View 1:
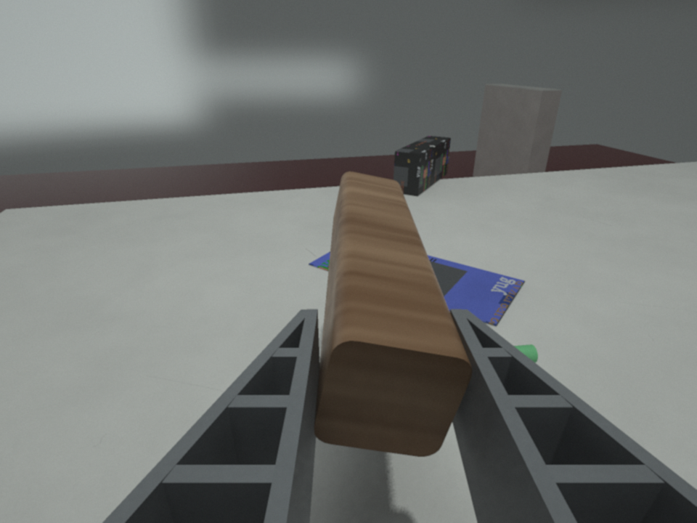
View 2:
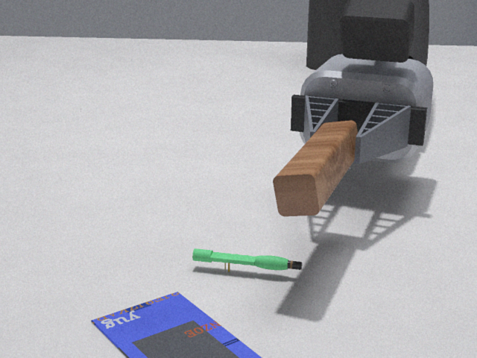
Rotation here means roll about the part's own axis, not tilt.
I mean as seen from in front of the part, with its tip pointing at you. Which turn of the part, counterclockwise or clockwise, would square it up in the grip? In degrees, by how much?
11° clockwise
